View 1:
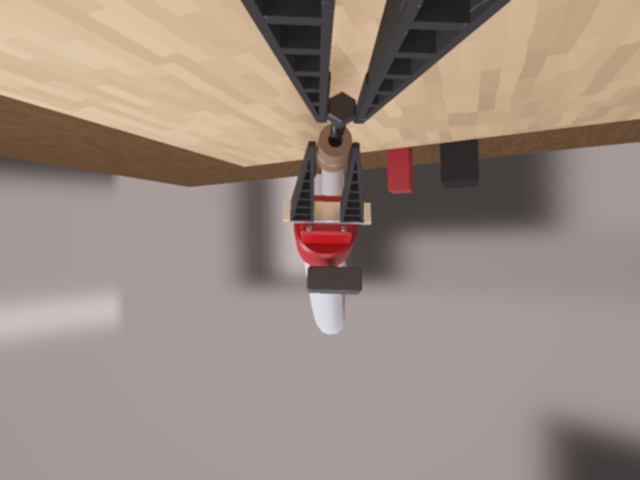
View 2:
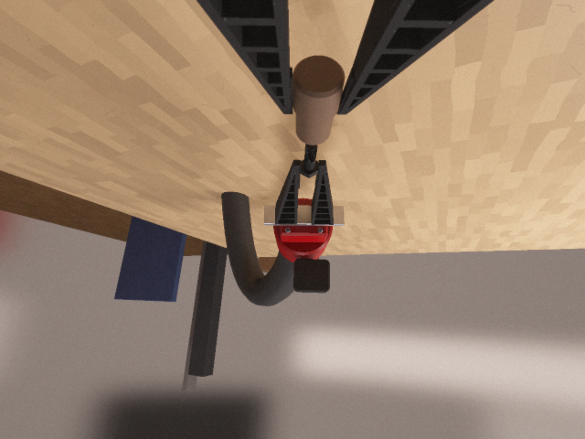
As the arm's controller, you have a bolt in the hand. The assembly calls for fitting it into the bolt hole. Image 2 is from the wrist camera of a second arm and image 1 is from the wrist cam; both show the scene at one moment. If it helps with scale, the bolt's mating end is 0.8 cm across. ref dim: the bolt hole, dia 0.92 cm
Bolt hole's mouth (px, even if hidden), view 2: [313, 129]
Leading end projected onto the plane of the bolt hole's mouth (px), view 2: [313, 129]
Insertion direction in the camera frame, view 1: [-0.02, 0.00, 1.00]
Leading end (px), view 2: [311, 144]
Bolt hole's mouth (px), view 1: [335, 140]
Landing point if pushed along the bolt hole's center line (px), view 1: [335, 140]
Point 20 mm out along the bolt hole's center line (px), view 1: [337, 129]
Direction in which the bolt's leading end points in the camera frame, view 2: [0.01, -0.30, -0.95]
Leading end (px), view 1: [337, 131]

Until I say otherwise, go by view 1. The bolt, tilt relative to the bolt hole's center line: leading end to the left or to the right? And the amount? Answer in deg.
0°
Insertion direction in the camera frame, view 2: [0.01, -0.30, -0.95]
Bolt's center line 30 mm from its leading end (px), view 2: [309, 166]
